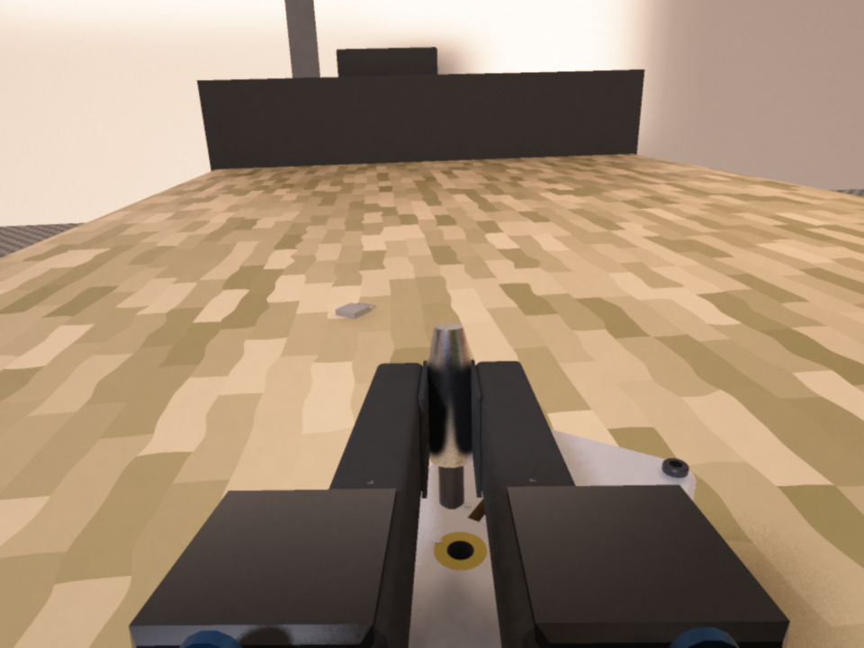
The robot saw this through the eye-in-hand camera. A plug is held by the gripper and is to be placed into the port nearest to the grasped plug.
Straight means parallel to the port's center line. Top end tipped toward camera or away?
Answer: away
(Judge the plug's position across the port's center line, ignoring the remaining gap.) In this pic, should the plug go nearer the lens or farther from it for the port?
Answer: Nearer
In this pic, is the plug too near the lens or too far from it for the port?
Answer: Too far
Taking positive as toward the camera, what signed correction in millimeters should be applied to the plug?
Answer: +1.7 mm
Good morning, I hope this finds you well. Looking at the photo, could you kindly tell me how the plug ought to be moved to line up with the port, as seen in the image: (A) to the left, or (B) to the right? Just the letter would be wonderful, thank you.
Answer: B
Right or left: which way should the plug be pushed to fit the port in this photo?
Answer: It should be pushed to the right.
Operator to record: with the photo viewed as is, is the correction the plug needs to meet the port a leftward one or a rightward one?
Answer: Rightward
